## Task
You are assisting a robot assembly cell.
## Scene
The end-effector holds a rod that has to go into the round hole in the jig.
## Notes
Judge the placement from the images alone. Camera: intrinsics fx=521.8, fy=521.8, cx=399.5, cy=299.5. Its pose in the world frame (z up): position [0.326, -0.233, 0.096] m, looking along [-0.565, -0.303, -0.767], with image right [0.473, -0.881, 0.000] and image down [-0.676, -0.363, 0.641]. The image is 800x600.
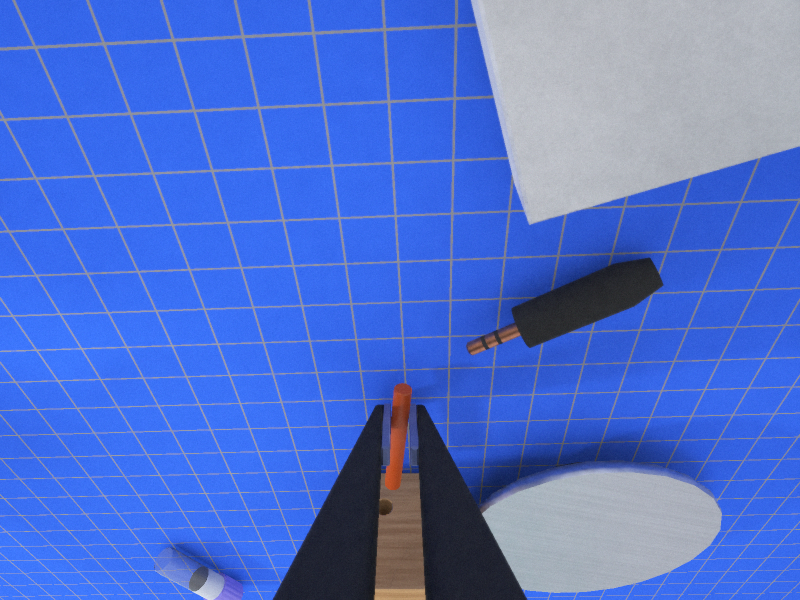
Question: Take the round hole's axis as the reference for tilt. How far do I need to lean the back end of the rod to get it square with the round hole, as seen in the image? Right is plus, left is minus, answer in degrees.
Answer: -5°
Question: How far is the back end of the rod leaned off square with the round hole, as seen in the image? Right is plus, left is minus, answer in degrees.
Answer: 5°
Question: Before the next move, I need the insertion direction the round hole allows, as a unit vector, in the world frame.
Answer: [-0.88, -0.47, 0.00]
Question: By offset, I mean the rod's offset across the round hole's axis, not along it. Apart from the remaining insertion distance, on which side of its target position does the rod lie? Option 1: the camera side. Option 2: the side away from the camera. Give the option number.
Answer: 2
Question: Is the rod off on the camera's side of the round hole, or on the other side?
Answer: the other side
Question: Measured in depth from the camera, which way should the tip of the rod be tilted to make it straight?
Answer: Away from the camera
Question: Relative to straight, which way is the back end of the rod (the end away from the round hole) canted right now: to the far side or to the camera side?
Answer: Far side
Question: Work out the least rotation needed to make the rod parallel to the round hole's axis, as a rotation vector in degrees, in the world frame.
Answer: [3, -5, 4]
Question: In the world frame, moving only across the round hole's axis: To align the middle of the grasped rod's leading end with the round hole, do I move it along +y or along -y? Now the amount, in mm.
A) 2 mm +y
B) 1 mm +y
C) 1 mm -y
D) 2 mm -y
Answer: A
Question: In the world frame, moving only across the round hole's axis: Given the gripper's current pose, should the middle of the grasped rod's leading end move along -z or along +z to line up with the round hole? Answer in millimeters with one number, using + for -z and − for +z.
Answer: -3
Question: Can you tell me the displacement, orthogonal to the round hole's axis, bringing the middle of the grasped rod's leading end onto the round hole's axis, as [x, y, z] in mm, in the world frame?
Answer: [-1.3, 2.3, 3.2]
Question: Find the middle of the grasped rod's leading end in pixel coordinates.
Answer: [392, 484]
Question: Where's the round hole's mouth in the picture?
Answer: [384, 506]
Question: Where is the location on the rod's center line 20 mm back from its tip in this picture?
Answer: [397, 439]
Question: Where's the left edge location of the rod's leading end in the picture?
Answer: [384, 484]
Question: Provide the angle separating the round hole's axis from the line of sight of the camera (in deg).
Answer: 29
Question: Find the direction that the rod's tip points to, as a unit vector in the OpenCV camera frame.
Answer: [-0.08, 0.83, 0.55]
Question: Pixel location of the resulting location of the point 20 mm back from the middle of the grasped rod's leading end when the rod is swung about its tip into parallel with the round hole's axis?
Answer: [391, 445]
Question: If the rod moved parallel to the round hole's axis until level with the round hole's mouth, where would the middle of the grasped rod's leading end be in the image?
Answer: [392, 496]
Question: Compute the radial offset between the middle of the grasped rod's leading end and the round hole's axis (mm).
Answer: 4
